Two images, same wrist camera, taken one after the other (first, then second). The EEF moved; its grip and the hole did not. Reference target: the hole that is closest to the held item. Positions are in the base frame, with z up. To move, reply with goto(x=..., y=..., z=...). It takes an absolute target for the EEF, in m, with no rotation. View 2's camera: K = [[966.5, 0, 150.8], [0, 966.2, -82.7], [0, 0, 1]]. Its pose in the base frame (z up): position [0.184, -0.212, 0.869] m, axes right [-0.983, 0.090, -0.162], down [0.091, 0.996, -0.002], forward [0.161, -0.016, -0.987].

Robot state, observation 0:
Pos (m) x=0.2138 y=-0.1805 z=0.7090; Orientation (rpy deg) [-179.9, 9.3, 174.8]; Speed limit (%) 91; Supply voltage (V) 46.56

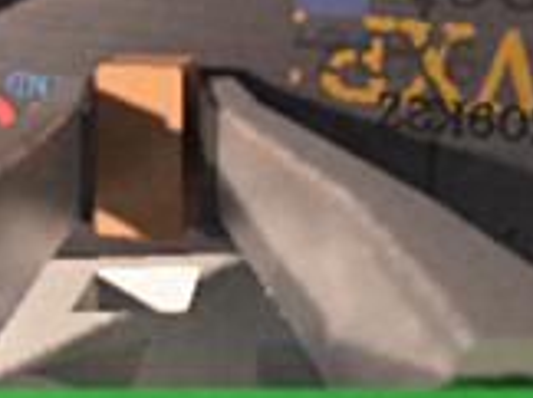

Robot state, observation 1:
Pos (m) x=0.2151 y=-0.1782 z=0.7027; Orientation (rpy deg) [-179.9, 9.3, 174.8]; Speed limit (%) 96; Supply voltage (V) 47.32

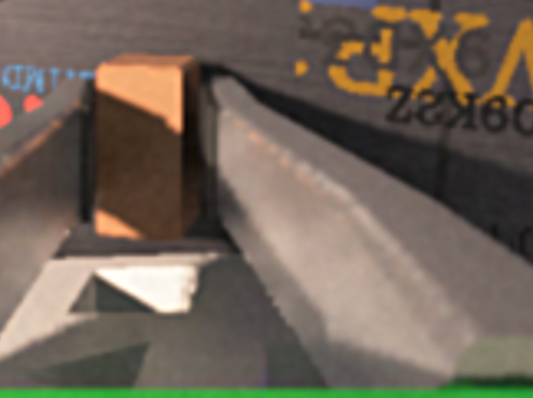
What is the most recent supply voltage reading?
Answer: 47.32 V
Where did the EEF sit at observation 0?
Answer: x=0.2138 y=-0.1805 z=0.7090
